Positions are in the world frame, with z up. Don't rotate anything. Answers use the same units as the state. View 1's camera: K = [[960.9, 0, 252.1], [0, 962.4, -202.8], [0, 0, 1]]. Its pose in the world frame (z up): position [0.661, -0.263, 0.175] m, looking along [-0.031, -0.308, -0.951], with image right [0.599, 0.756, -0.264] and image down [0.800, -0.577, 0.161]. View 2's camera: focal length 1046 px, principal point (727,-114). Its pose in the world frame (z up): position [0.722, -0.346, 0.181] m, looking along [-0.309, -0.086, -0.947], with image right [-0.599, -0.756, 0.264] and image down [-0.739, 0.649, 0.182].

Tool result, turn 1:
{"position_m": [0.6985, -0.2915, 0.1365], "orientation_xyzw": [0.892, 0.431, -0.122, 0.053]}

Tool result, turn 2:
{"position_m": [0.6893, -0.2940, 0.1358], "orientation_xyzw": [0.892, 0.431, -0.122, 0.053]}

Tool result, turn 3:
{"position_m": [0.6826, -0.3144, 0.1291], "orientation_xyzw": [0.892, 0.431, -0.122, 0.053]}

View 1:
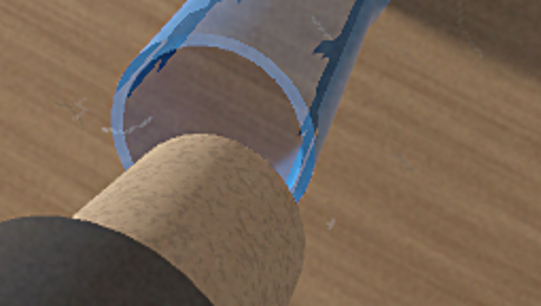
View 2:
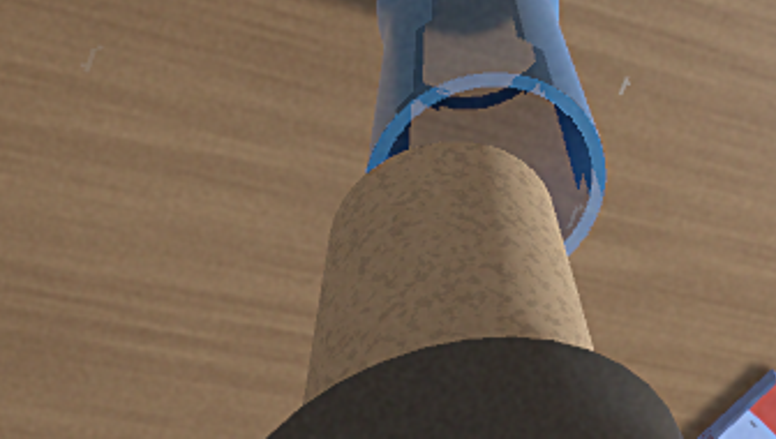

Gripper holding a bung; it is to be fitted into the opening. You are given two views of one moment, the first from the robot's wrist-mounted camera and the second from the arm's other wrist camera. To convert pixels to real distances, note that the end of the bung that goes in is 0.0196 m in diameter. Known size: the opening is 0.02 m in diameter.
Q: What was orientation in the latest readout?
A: [0.892, 0.431, -0.122, 0.053]
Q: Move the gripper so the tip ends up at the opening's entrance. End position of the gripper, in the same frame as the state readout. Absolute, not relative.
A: [0.6784, -0.3162, 0.1162]
